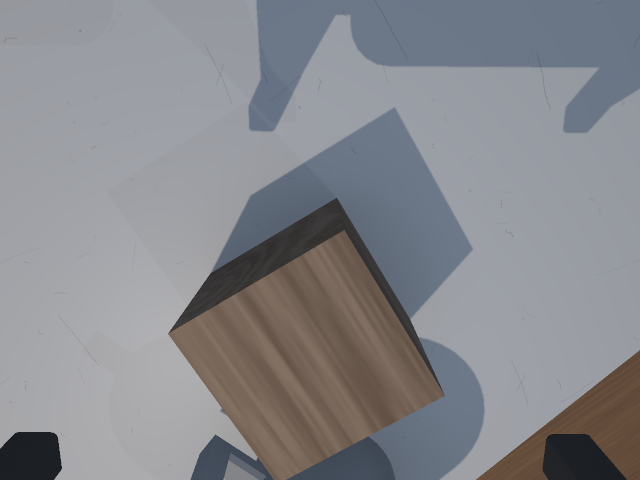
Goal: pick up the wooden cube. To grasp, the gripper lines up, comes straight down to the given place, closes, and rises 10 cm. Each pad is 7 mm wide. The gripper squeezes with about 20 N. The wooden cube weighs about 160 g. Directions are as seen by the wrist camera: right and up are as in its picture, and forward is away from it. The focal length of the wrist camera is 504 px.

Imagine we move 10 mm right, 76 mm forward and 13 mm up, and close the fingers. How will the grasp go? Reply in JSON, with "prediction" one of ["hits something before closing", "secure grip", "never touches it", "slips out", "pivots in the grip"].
{"prediction": "hits something before closing"}

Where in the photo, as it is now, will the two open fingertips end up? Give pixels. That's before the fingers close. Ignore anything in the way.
(198, 328) and (478, 329)
